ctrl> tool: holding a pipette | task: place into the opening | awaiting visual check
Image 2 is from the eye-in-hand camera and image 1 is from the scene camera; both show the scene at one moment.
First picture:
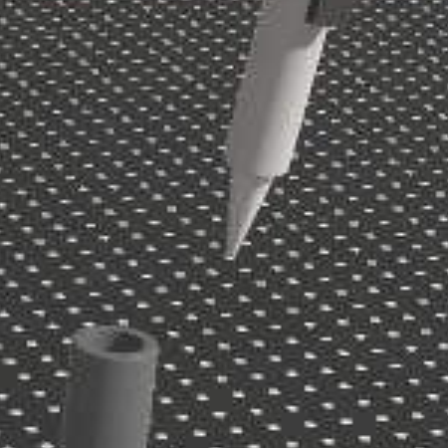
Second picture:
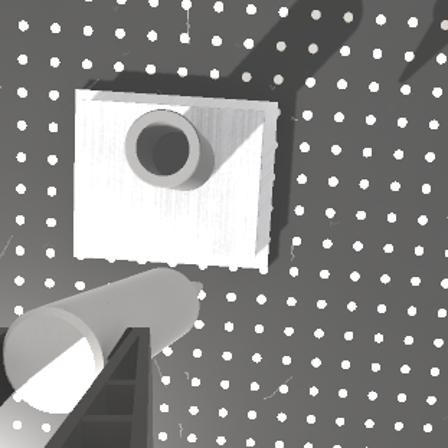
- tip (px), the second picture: [198, 286]

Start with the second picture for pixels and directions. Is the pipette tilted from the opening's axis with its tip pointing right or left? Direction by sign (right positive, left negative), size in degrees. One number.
+11

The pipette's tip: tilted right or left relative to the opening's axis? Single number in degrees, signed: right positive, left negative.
+11
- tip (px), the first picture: [230, 255]
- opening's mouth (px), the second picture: [162, 148]
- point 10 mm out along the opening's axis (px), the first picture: [119, 303]
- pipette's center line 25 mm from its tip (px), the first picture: [253, 168]
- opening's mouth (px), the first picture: [115, 341]
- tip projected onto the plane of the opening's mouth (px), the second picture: [204, 279]
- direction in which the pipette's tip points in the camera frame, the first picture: [-0.16, 0.78, 0.60]
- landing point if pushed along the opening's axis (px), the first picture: [222, 311]

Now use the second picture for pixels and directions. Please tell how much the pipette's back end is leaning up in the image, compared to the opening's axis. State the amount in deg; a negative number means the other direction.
-1
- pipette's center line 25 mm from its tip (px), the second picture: [167, 302]
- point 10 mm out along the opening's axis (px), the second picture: [156, 145]

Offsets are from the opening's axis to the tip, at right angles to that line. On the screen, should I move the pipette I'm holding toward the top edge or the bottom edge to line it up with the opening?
top

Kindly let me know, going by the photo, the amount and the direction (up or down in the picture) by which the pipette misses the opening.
Down, 37 mm

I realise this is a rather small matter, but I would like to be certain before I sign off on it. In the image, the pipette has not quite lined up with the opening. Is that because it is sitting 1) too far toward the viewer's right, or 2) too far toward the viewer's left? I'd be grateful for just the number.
1

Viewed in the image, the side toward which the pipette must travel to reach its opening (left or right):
Left
